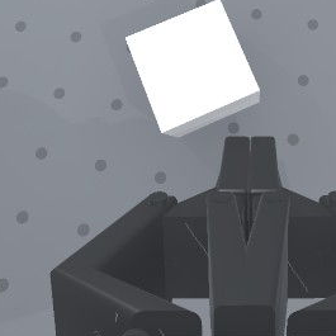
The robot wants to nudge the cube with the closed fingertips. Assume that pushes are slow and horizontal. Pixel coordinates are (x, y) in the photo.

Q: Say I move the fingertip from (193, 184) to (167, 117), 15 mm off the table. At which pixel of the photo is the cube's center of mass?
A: (197, 72)

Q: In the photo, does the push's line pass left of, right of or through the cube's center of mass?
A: Left of it

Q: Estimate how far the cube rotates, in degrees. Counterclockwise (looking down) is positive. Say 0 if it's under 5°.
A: -31
